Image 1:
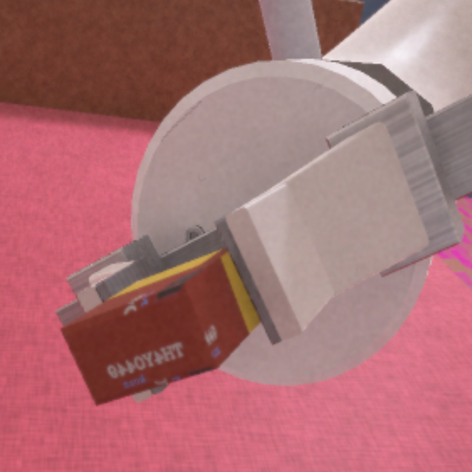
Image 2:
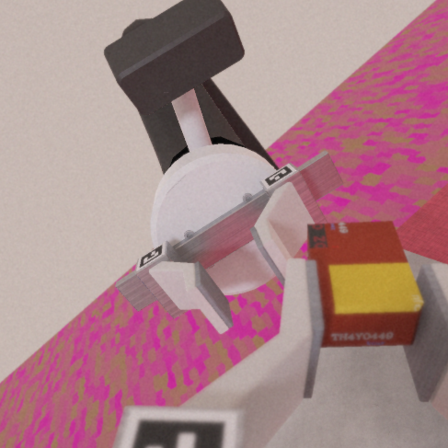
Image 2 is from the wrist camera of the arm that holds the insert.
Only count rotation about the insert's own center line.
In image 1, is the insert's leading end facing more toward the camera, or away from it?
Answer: Toward

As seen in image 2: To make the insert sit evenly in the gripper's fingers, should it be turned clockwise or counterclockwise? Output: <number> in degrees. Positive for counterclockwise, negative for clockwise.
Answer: -5

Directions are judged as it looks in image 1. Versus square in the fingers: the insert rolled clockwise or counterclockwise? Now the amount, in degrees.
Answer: 5° clockwise

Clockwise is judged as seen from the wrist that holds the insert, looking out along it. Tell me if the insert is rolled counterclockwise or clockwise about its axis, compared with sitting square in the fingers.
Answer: Counterclockwise

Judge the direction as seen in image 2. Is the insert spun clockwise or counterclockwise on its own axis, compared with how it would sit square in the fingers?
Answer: Counterclockwise
